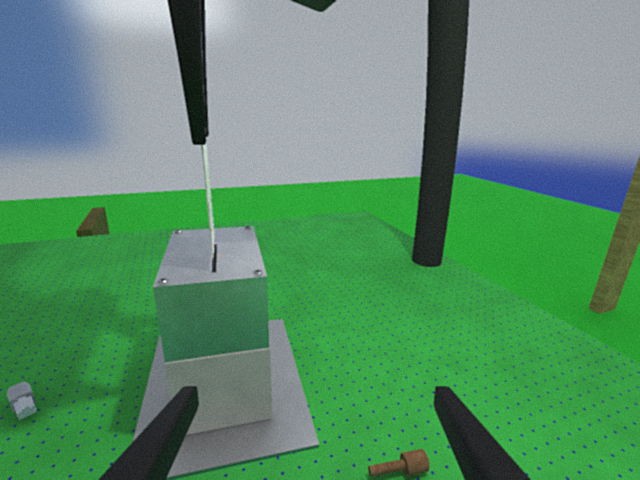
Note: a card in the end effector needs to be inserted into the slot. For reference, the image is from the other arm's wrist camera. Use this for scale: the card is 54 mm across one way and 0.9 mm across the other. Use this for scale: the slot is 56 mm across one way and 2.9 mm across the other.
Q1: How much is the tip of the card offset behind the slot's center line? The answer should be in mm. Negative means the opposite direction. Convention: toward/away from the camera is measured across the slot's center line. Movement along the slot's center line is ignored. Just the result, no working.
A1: 0
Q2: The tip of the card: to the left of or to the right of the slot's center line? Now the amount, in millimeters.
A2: 0 mm
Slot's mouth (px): (214, 256)
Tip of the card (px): (213, 243)
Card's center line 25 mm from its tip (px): (210, 211)
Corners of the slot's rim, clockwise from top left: (212, 243), (216, 243), (215, 271), (211, 272)
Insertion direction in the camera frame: [-0.02, 0.93, 0.35]
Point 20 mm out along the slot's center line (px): (212, 231)
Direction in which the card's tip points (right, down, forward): [-0.02, 0.93, 0.36]
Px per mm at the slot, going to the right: 1.4
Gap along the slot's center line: 11 mm
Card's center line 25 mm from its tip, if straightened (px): (210, 211)
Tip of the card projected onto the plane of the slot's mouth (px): (214, 256)
